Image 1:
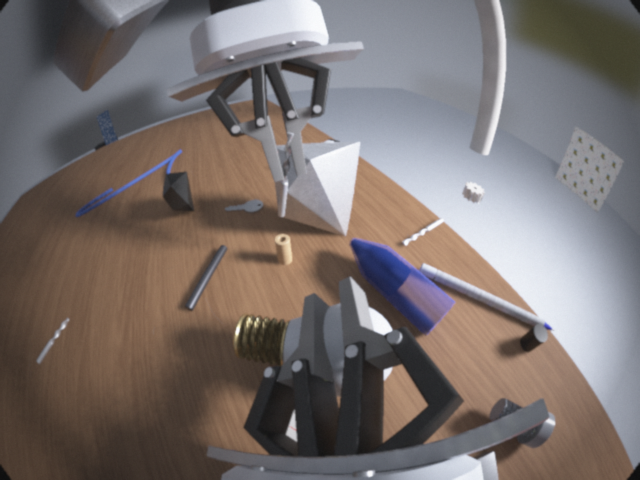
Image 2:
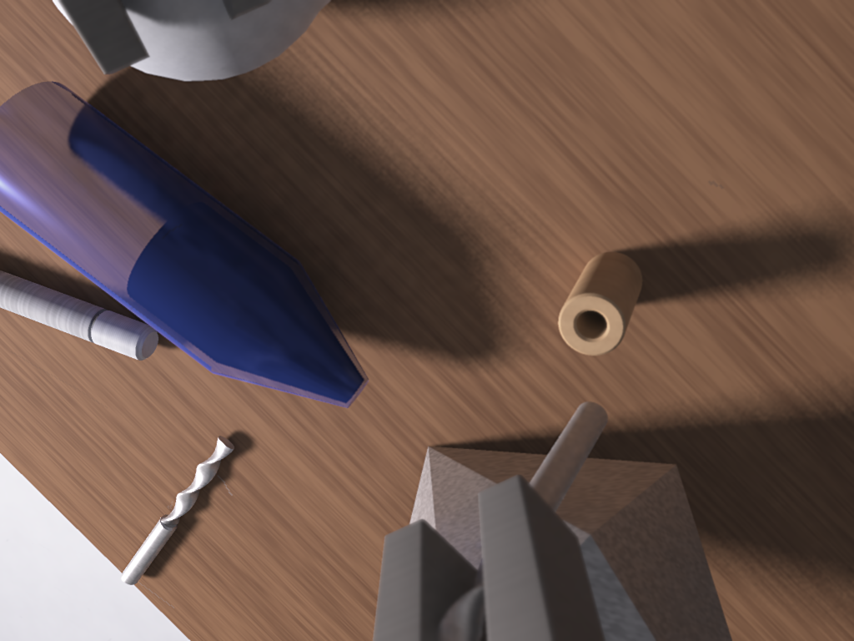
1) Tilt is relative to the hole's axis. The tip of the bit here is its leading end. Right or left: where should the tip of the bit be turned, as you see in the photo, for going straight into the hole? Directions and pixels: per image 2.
left
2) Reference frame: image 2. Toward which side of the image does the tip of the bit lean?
Right
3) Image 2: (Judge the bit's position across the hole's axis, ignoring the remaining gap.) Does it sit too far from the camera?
Yes.
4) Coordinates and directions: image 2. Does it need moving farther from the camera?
No.
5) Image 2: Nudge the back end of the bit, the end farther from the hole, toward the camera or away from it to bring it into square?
Toward the camera
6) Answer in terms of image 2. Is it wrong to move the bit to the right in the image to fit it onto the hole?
Yes
